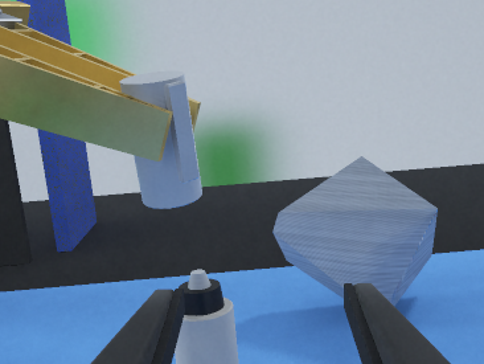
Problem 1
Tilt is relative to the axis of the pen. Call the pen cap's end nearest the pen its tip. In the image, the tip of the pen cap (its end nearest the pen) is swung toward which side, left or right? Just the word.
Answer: right
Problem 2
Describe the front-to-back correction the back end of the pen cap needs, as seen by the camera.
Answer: Leaning away from the camera
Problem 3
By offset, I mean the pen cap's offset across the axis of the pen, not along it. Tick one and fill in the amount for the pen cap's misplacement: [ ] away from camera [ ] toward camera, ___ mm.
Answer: Toward camera, 6.5 mm
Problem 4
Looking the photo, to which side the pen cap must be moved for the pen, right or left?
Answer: Right
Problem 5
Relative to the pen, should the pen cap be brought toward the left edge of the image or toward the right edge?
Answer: It should be brought toward the right edge.
